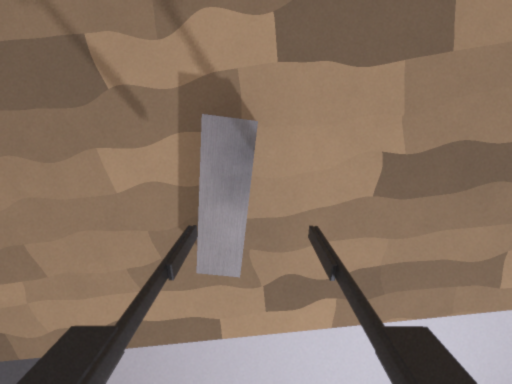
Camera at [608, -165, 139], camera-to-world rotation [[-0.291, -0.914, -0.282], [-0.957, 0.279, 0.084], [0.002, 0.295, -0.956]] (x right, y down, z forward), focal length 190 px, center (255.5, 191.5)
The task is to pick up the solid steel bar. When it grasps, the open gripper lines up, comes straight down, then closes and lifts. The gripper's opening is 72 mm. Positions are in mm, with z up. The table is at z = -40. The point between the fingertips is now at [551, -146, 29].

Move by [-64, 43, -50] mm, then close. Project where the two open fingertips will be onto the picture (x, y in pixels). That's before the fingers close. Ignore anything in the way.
[196, 271] and [267, 272]

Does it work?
No

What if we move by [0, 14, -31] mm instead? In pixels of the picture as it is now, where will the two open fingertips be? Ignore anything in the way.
[192, 216] and [281, 217]

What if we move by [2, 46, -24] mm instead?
[151, 229] and [243, 229]

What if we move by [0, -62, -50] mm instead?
[280, 184] and [362, 184]

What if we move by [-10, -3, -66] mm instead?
[223, 206] and [295, 206]

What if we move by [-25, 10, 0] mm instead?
[196, 265] and [301, 265]

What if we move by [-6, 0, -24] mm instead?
[209, 221] and [301, 222]
